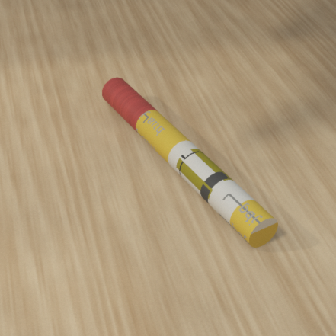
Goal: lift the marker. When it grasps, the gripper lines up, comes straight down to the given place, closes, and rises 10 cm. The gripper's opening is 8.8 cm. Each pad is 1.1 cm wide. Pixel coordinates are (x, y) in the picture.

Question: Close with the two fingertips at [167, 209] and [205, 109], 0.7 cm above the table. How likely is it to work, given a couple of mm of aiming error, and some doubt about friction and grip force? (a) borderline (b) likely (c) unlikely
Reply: a
